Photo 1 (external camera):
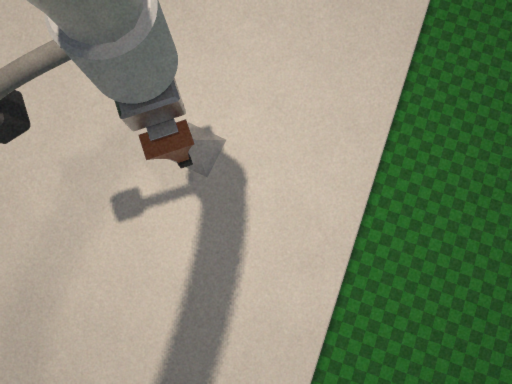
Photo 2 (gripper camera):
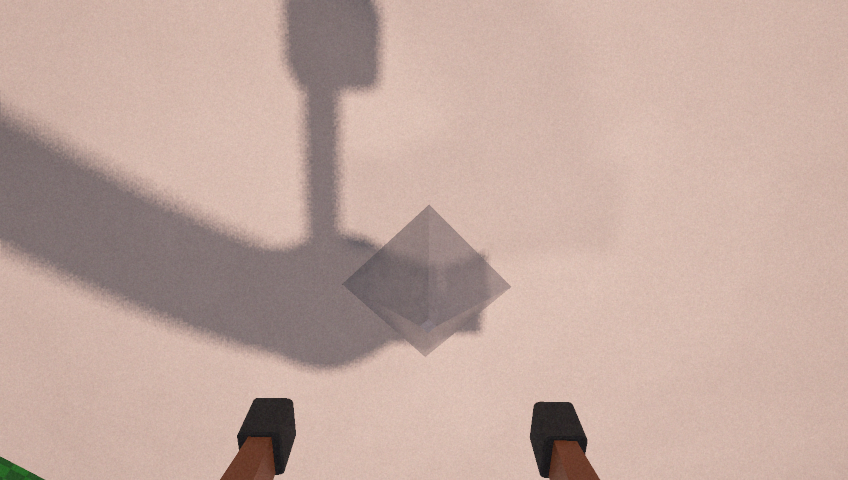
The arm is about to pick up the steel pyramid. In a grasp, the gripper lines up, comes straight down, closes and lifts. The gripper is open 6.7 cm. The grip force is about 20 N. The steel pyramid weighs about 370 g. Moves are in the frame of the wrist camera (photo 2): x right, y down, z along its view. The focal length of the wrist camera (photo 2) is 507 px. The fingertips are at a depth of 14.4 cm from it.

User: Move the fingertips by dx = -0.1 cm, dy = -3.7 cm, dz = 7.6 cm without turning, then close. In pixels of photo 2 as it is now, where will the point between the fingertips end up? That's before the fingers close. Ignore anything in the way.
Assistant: [413, 272]

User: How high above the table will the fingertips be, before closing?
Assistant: 2.4 cm

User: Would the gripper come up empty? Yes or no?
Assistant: Yes

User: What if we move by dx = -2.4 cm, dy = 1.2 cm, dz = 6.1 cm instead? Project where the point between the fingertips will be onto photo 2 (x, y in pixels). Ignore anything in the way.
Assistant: [357, 396]

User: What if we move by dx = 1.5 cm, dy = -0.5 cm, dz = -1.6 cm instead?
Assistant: [471, 423]
